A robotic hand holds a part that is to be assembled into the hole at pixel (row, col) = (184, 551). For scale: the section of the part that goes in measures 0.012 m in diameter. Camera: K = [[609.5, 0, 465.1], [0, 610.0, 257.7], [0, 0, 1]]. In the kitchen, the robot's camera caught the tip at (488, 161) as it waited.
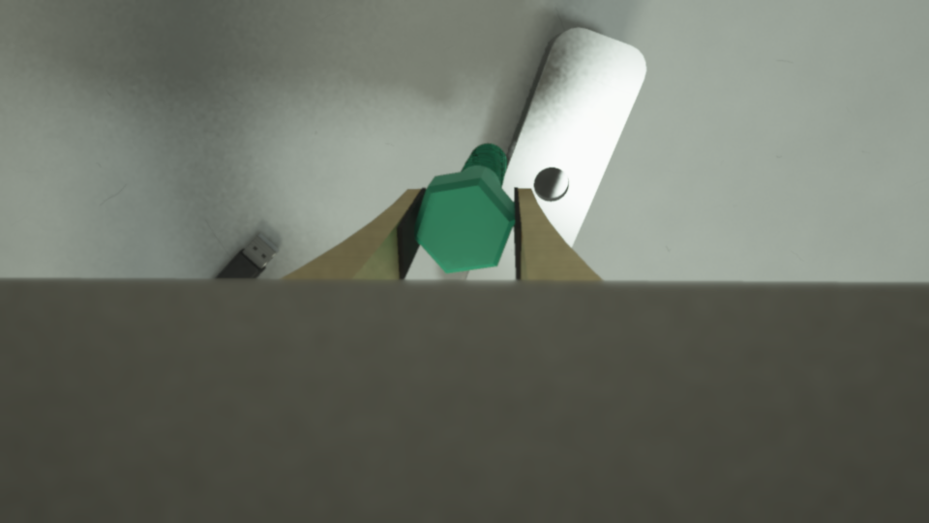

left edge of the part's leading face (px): (469, 161)
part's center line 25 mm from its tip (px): (481, 180)
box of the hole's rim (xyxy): [533, 166, 569, 202]
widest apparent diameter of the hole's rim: 37 px
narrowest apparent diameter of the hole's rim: 35 px
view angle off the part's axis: 12°
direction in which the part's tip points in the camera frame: [0.11, -0.34, 0.93]
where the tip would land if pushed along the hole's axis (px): (491, 143)
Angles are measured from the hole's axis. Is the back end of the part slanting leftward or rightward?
It slants leftward.
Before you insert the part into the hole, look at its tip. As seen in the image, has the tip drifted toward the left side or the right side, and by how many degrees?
The right side, 3 degrees
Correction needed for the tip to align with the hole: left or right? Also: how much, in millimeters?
22.7 mm right
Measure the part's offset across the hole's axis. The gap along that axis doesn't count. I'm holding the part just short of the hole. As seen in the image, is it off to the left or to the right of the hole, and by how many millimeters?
To the left, 22.7 mm
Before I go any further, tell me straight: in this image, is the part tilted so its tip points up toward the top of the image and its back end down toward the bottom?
Yes
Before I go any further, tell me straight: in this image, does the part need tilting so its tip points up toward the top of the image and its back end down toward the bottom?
No
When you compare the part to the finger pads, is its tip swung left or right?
right
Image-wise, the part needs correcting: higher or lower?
Lower
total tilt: 3°
